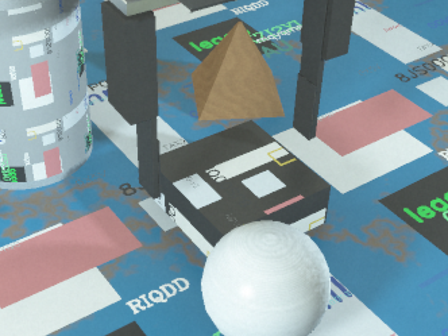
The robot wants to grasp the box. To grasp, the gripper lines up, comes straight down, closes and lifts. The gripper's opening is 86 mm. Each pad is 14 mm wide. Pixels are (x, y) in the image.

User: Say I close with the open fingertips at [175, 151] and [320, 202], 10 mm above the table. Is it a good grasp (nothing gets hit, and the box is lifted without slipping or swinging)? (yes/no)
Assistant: no
